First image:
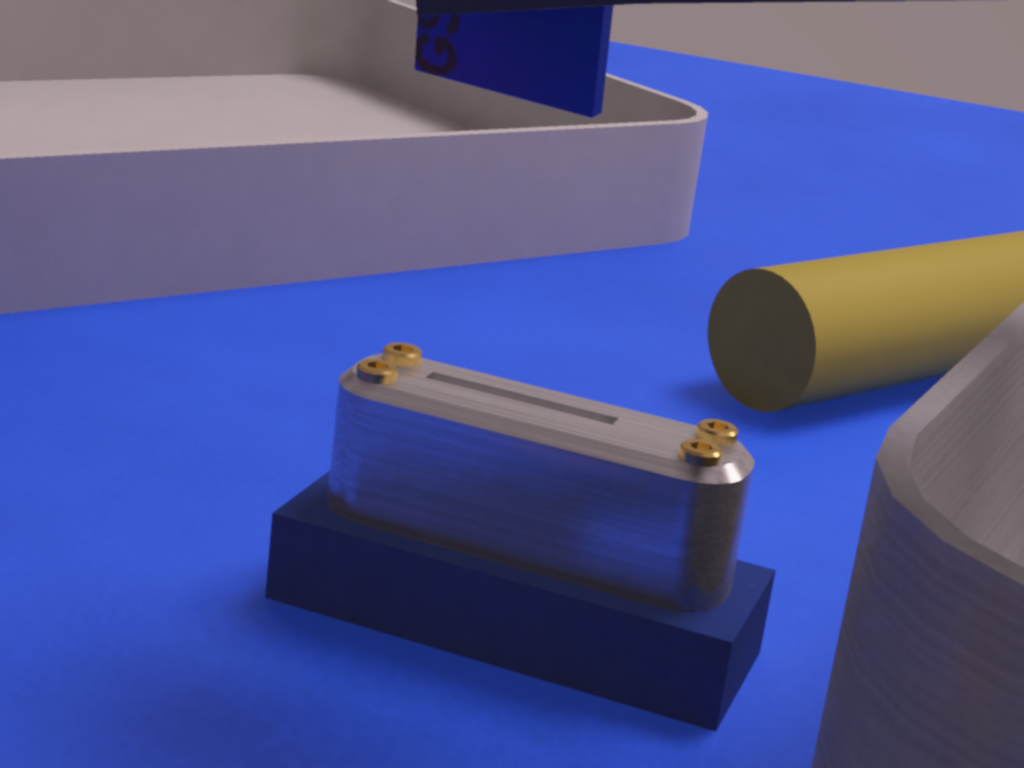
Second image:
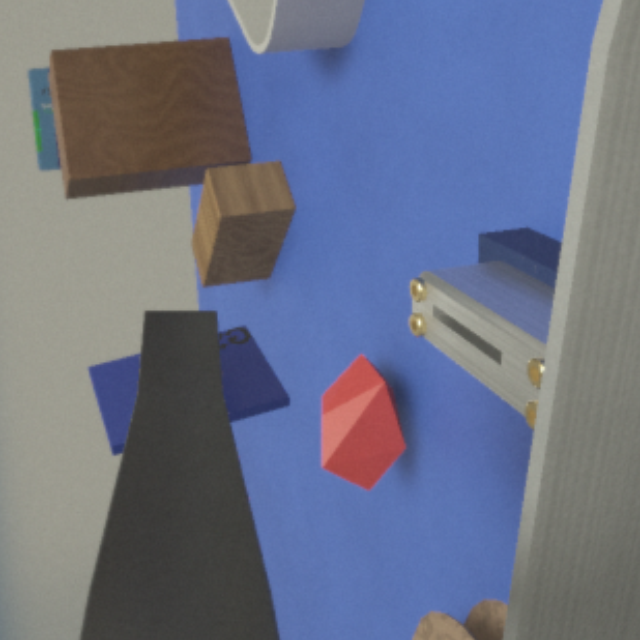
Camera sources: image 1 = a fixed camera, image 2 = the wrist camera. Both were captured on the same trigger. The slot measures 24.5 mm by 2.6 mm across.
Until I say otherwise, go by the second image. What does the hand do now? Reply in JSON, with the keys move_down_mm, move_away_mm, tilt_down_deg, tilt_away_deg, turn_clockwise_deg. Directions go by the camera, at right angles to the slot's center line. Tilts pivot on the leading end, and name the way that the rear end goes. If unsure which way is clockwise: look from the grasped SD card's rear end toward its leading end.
{"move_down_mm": 0.2, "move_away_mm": -6.4, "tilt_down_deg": -6, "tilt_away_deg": -3, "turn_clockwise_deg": -10}
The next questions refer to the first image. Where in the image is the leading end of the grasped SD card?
[505, 92]
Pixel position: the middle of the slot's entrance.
[521, 397]
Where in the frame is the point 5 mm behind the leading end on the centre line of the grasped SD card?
[509, 49]
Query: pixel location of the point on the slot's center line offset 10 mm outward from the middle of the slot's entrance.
[531, 320]
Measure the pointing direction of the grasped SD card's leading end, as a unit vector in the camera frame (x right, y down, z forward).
[-0.08, 0.89, 0.45]
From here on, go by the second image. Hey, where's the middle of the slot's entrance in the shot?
[464, 332]
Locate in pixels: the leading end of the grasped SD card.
[266, 362]
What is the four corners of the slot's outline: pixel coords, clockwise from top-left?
[433, 304], [501, 351], [501, 365], [432, 316]
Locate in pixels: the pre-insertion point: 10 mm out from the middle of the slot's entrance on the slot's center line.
[415, 340]
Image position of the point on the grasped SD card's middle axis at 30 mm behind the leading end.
[110, 405]
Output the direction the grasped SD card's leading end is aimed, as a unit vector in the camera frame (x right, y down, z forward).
[0.96, -0.23, 0.17]
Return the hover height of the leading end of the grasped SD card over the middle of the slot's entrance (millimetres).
37.1 mm
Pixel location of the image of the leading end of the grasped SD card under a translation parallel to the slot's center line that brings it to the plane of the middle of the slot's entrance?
[448, 334]
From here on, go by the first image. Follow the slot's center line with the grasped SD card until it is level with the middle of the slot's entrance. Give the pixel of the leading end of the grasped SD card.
[468, 392]
